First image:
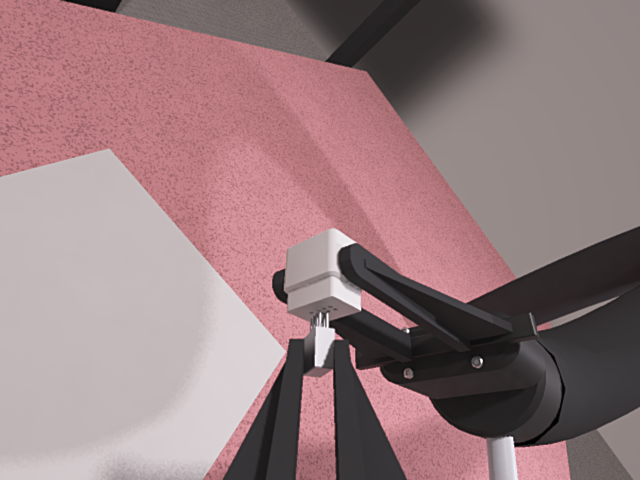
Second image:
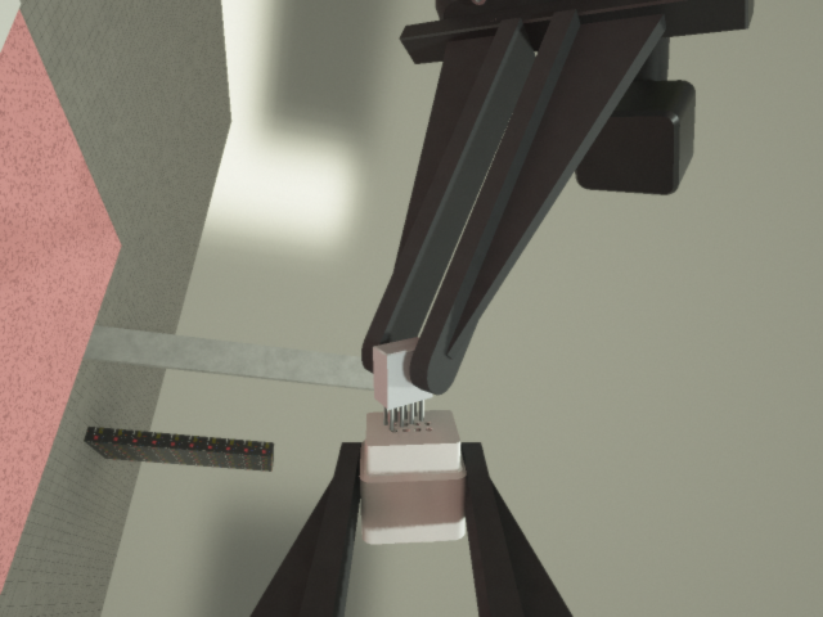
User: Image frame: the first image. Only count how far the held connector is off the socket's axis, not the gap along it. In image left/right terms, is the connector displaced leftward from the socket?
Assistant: Yes
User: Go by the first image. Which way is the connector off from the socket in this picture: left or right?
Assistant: left
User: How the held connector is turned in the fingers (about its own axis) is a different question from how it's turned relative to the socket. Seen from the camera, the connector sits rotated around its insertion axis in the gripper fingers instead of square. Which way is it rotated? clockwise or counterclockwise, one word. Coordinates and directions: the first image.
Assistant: clockwise
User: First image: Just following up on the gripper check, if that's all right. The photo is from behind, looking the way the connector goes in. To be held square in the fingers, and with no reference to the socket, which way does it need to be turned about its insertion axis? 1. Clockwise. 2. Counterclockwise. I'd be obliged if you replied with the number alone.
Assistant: 2
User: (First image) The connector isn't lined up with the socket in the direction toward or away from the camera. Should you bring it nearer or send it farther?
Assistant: Nearer
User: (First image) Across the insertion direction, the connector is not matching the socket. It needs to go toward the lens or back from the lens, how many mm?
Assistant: Toward the lens, 1.0 mm.
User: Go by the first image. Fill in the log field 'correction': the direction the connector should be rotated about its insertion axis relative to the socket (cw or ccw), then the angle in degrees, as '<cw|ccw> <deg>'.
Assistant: cw 28.0
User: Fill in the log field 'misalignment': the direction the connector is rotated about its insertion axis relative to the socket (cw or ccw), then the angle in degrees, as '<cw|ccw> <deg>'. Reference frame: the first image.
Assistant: ccw 28.0
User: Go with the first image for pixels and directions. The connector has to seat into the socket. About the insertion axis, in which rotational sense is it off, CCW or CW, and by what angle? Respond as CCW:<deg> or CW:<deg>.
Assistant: CCW:28.0
